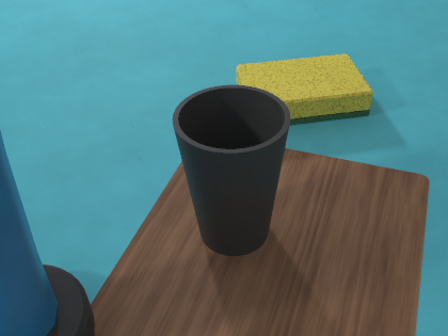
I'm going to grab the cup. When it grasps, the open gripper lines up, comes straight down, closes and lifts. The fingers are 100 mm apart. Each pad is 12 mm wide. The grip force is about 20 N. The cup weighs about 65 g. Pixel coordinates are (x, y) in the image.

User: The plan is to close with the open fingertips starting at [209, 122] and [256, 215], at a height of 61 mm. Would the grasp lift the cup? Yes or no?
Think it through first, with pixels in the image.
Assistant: Way in: clear.
The fingers overlap it by 40 mm from their tips.
Width at the pads: 71 mm
Once gripped, the pads press on it head-on.
Weight: about 65 g
Center of mass: [233, 180], 1 mm horizontally from the middle of where it's gripped
The pads can hold that.
Answer: Yes
